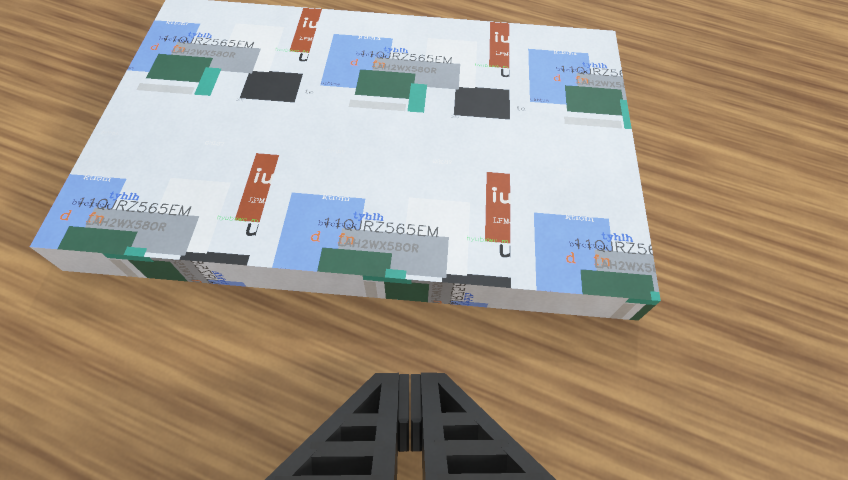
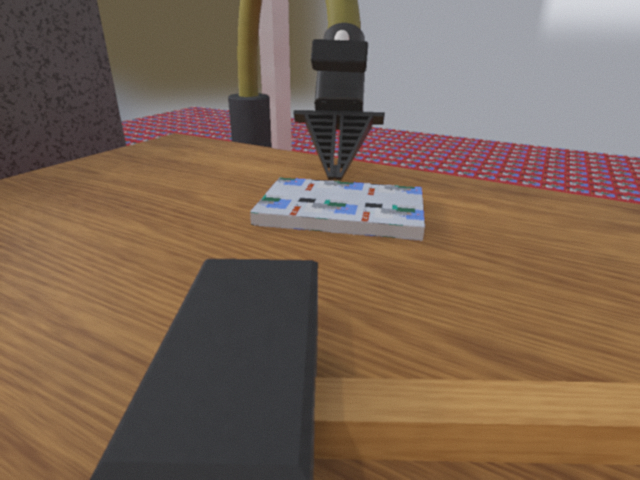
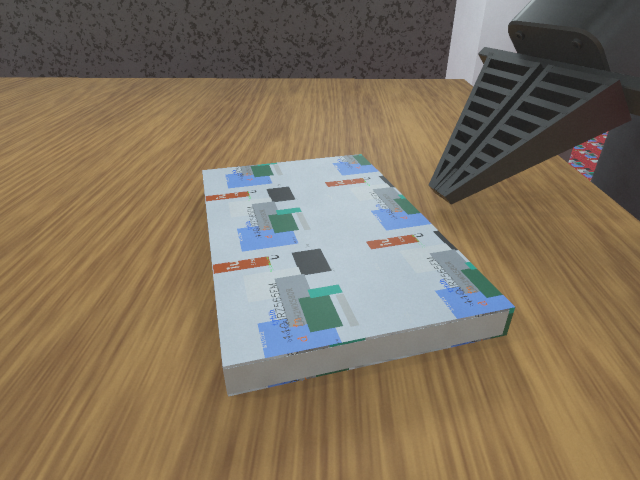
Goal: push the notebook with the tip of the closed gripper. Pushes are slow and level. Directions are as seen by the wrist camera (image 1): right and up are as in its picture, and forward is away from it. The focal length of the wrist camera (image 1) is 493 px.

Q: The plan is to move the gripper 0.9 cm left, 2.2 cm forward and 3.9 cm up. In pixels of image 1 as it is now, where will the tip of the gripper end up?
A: (377, 212)

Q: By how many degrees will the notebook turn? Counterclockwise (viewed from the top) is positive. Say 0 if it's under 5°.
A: 0
